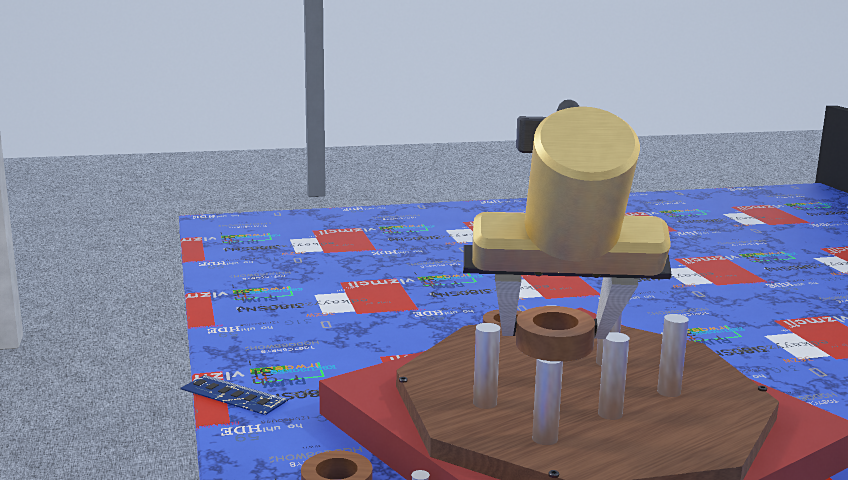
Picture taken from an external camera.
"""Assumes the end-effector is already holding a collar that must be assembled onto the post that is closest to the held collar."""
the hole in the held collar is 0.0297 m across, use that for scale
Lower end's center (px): (554, 344)
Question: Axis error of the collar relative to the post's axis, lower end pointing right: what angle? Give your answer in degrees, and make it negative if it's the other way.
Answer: 1
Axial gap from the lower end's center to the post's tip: 17.5 mm
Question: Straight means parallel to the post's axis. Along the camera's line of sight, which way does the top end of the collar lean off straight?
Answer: Toward the camera
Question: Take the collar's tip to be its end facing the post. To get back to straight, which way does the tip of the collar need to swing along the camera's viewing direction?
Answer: Toward the camera
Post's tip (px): (549, 358)
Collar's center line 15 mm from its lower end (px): (555, 323)
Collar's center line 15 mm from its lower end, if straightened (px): (555, 323)
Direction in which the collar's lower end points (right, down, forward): [0.00, 0.95, 0.32]
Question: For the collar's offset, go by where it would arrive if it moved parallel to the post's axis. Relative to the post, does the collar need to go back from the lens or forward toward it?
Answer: Back from the lens, 17.9 mm.
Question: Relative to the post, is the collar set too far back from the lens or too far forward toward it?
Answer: Too far forward toward the lens, 17.9 mm.
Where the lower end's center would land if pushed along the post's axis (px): (553, 369)
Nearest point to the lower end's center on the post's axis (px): (551, 334)
